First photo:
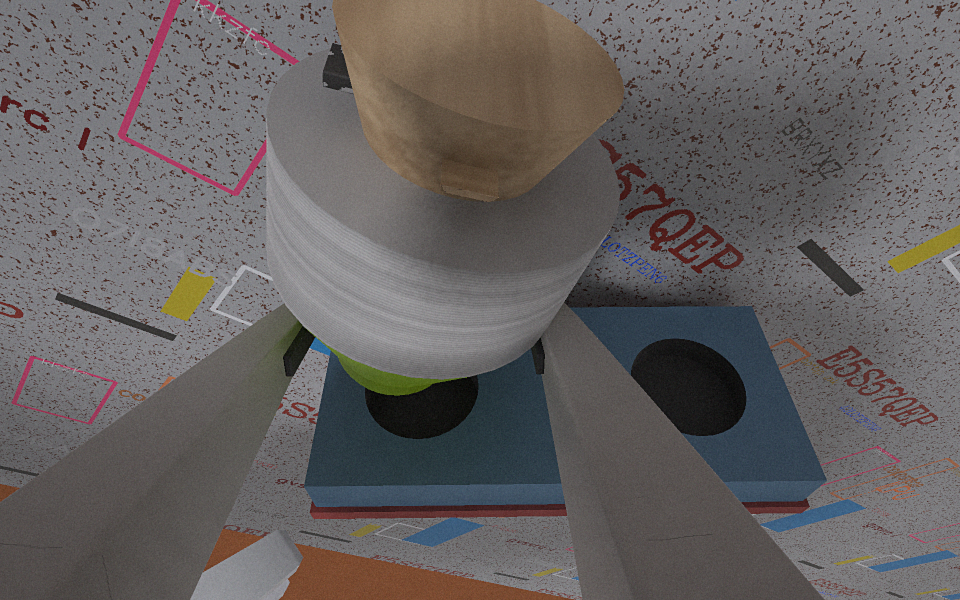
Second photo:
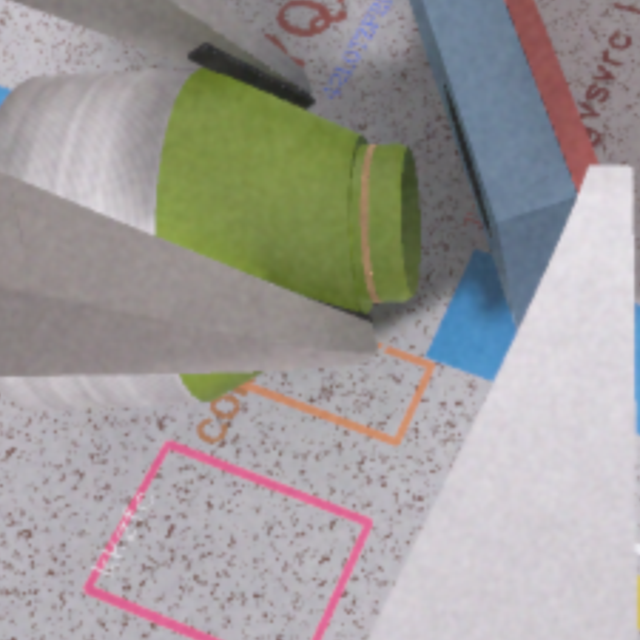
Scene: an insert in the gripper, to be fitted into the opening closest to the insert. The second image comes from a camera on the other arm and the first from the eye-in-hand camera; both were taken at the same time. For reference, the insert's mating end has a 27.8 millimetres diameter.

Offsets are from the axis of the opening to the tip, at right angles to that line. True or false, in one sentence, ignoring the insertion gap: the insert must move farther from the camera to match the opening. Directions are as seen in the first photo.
False, it must not move farther from the camera.
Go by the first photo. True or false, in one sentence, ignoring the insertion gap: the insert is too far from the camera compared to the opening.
True, it is too far from the camera.
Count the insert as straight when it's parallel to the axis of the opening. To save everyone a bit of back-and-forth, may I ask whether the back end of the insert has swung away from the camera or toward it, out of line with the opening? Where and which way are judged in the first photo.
Toward
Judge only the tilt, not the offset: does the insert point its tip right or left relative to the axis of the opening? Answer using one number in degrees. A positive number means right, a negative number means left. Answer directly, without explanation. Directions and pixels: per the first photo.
-15.6
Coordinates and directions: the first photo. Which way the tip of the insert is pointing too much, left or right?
It points too much to the left.
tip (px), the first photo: [392, 347]
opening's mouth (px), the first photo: [421, 386]
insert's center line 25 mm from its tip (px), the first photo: [412, 282]
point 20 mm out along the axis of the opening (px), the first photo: [415, 341]
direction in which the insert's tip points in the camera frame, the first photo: [-0.28, 0.62, 0.73]
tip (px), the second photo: [411, 220]
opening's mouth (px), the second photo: [467, 160]
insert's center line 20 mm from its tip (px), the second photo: [296, 227]
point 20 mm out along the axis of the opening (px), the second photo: [357, 194]
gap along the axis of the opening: 12.5 mm
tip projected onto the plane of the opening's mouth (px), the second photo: [479, 199]
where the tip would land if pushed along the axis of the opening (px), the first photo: [398, 374]
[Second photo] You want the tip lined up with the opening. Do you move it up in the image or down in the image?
up
